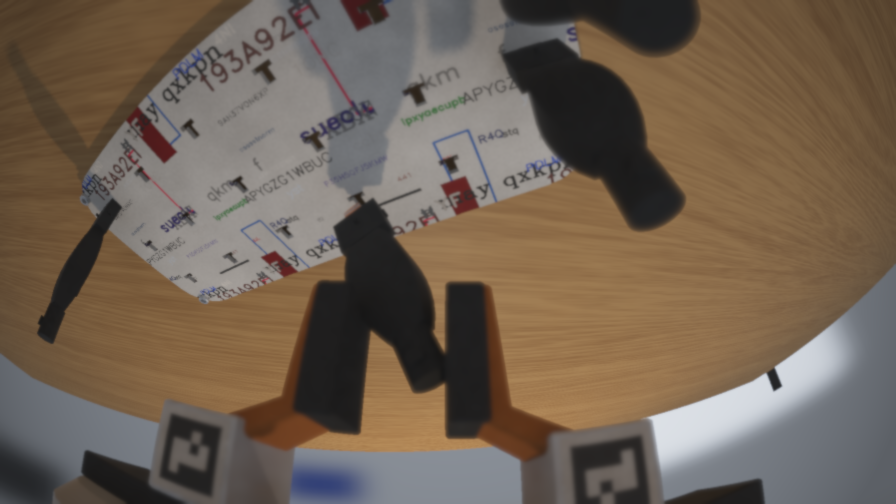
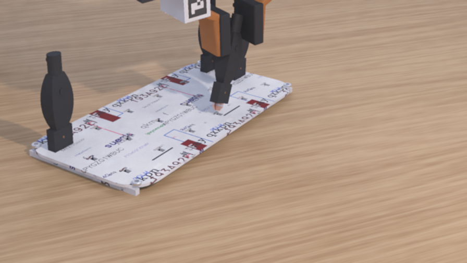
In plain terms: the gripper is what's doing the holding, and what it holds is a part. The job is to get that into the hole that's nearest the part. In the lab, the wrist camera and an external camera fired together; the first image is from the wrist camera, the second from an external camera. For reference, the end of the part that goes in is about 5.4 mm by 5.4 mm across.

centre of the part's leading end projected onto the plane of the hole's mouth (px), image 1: [355, 203]
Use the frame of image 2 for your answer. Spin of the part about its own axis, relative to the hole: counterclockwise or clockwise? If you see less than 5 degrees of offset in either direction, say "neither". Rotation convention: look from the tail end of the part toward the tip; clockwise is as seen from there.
neither
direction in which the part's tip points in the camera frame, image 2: [-0.21, 0.97, 0.13]
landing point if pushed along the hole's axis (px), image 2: [217, 114]
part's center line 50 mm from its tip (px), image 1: [414, 343]
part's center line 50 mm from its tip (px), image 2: [234, 29]
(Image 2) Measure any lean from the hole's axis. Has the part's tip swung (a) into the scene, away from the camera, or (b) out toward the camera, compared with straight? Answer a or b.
b
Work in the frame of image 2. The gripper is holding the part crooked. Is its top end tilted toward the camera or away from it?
away
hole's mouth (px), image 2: [218, 113]
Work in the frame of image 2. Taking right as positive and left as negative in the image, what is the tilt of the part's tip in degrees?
-11°
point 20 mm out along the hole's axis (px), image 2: [219, 83]
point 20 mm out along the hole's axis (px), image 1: [353, 252]
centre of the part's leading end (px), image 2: [217, 110]
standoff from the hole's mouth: 2.8 mm
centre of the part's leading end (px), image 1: [354, 209]
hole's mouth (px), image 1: [359, 201]
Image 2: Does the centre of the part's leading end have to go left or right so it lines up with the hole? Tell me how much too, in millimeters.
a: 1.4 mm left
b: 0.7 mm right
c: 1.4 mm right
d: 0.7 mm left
b
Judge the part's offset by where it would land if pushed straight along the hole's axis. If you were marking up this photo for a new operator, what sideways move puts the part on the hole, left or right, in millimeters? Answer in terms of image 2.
Right, 0.7 mm
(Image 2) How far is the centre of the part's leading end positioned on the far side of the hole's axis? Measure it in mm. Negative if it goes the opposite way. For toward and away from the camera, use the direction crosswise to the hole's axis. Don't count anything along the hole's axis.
-1.3
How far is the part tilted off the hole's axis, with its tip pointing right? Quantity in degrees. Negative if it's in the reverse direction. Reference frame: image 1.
-16
